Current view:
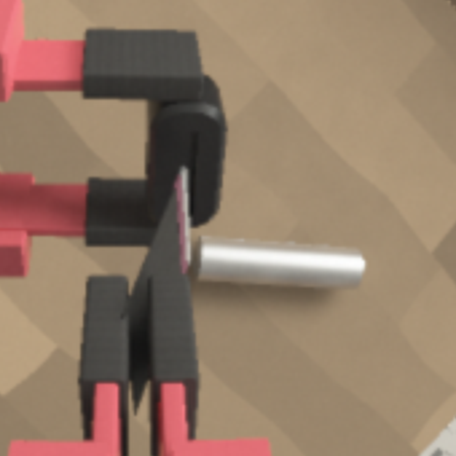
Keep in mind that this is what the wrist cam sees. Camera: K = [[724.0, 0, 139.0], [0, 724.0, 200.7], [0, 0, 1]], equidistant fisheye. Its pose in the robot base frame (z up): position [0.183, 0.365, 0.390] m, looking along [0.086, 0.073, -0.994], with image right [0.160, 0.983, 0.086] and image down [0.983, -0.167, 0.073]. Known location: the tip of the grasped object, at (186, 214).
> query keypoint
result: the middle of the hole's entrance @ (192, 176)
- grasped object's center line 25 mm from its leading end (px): (164, 275)
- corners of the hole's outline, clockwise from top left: (191, 134), (197, 134), (192, 215), (186, 215)
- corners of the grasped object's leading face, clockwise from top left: (182, 167), (185, 168), (190, 257), (187, 256)
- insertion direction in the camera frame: [-0.04, -0.68, 0.74]
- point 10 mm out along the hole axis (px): (196, 203)
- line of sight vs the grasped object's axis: 35°
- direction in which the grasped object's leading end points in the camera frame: [0.25, -0.52, 0.82]
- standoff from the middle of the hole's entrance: 11.2 mm

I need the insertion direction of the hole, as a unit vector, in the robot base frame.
[-0.61, 0.13, -0.78]

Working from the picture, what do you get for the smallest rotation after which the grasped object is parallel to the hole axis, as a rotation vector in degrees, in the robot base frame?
[-12, 11, 11]

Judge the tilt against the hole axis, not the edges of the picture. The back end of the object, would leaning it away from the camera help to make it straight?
Yes

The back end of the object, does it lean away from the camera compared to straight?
No

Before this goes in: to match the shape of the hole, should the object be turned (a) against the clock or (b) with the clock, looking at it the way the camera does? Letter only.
b

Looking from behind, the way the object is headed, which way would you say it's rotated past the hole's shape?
Counterclockwise.

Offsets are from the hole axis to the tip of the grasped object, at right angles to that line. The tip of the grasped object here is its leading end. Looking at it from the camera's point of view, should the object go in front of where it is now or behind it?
front

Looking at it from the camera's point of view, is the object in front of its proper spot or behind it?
behind

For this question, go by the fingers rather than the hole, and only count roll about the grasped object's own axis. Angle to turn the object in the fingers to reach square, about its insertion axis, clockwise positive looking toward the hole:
+4°

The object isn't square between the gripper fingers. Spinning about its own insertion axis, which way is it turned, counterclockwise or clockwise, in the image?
counterclockwise

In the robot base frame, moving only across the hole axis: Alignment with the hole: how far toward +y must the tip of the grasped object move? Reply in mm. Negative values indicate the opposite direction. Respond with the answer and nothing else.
2.5

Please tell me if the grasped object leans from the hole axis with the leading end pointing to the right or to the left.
right

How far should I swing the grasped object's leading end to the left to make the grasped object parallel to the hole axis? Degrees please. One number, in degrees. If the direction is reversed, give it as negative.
15
